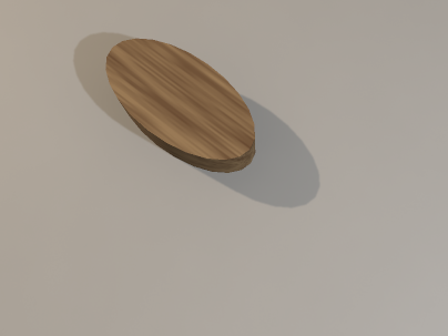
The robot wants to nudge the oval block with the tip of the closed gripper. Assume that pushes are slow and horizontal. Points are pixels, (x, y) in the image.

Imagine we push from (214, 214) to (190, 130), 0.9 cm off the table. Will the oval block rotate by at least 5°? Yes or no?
Yes
